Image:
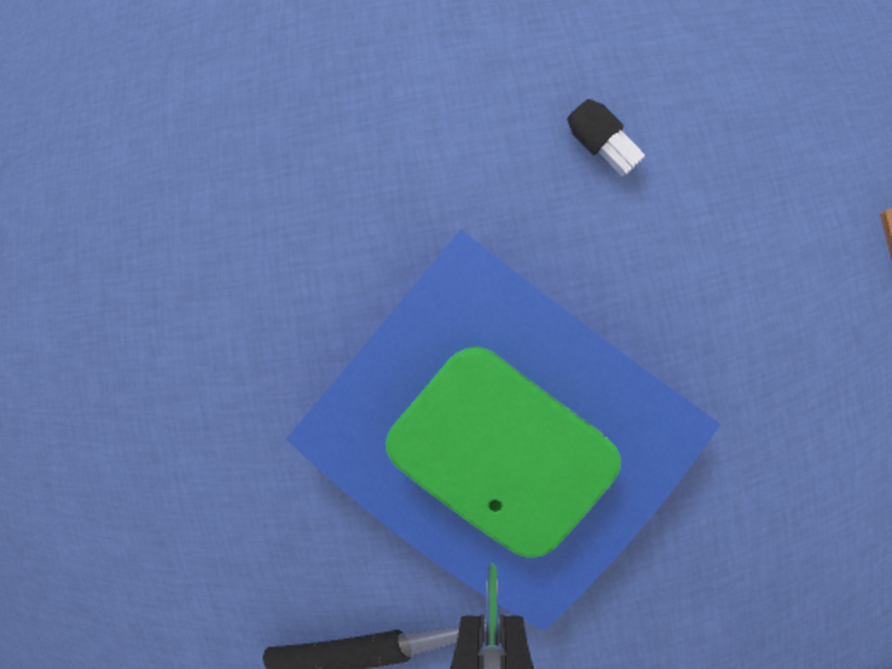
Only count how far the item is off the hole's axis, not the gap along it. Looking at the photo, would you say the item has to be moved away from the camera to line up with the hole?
No

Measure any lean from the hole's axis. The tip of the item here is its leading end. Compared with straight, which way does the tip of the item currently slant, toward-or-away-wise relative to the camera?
Toward the camera
